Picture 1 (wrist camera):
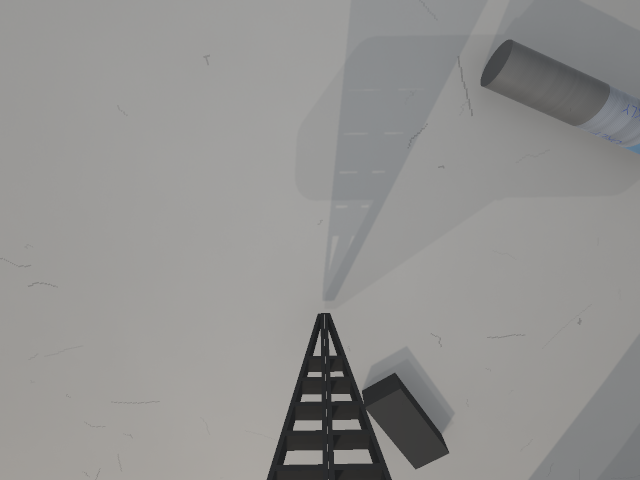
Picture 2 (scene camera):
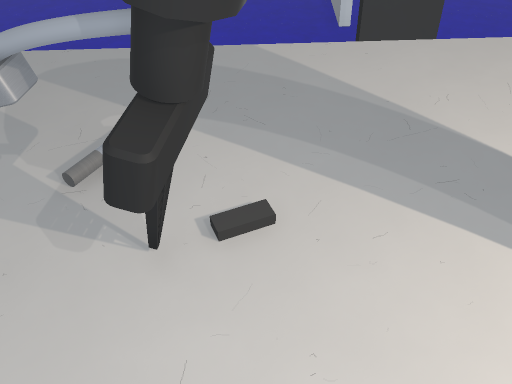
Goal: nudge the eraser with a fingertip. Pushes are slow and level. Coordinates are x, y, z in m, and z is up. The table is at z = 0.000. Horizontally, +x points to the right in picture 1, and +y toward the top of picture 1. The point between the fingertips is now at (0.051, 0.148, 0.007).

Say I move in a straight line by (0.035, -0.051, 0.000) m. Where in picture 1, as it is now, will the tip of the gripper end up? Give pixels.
(391, 404)

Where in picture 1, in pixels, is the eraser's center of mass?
(405, 421)

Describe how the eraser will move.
It slides along with almost no turn.

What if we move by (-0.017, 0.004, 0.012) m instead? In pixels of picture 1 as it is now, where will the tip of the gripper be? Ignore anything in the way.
(285, 326)
